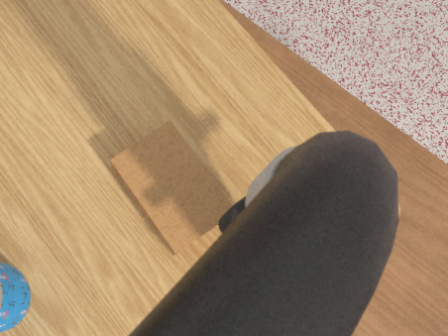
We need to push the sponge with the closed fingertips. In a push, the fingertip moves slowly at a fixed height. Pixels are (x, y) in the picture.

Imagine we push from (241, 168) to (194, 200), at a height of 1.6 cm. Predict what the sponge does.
It slides, and turns clockwise by about 25° (seen from above).
